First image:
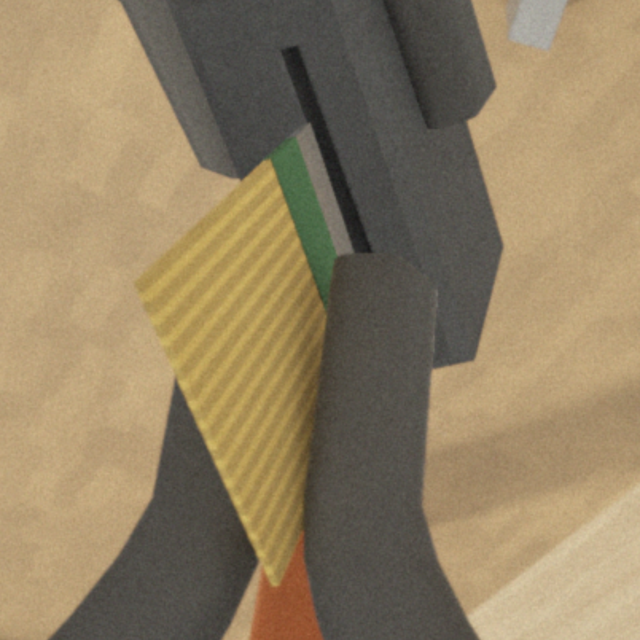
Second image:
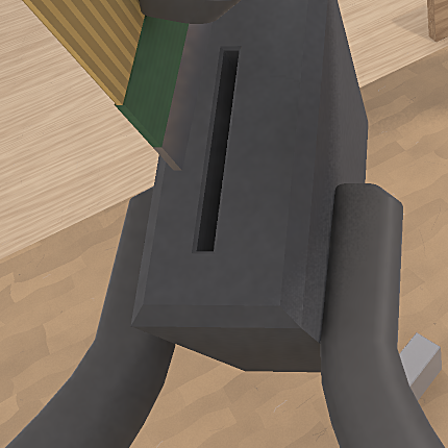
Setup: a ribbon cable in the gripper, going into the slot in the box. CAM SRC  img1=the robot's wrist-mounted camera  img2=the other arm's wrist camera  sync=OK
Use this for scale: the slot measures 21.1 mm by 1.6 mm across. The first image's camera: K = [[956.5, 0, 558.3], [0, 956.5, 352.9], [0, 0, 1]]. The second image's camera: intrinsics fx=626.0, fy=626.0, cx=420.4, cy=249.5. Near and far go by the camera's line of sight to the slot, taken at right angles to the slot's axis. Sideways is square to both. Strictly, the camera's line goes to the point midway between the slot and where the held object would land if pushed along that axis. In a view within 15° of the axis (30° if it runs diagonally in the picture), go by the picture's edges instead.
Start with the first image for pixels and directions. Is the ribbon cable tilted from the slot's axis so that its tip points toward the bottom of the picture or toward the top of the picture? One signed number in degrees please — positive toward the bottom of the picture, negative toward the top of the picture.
-2
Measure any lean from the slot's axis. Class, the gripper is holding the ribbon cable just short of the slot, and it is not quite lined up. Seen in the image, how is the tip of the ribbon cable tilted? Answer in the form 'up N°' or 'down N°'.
up 2°
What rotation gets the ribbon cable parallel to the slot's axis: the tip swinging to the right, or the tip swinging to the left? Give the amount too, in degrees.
0°
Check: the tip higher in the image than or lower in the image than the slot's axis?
Lower
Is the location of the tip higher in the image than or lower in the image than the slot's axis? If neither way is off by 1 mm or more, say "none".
Lower
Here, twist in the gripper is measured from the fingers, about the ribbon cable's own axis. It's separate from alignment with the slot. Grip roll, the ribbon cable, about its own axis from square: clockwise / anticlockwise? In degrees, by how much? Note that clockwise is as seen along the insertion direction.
Anticlockwise, 11°
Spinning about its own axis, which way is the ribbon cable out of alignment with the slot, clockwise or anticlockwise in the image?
It's out clockwise.
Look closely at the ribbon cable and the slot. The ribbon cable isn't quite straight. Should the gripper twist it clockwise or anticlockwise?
anticlockwise
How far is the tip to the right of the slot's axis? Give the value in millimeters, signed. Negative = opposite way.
1.8
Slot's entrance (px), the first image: (332, 170)
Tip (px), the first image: (345, 241)
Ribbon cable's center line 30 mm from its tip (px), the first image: (220, 433)
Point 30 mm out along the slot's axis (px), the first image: (205, 309)
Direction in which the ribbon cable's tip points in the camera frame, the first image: [0.04, -0.47, 0.88]
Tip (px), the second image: (198, 68)
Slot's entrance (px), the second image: (217, 144)
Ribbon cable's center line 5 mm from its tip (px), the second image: (176, 31)
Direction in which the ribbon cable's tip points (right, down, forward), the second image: [0.04, 0.33, 0.94]
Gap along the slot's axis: 4.8 mm
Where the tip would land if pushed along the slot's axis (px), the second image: (218, 97)
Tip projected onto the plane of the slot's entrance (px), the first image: (358, 222)
